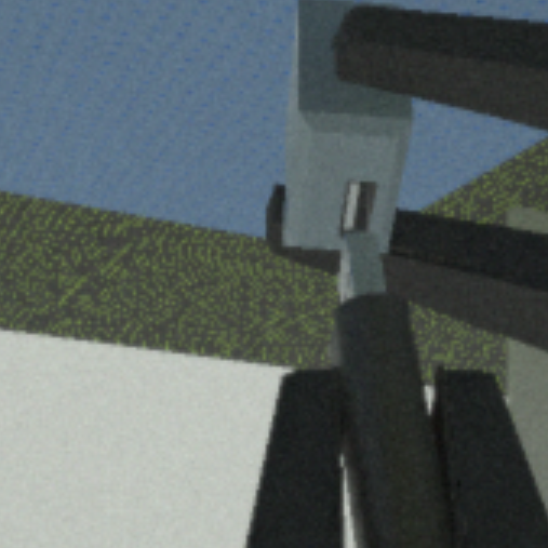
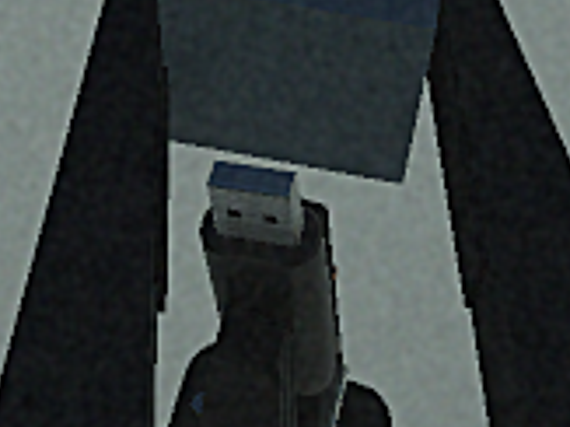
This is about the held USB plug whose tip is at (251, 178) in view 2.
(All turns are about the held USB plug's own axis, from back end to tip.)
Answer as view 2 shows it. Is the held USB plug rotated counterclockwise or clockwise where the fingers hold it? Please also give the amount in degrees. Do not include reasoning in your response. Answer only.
3° counterclockwise

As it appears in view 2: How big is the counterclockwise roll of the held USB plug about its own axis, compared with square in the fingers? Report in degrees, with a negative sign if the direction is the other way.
3
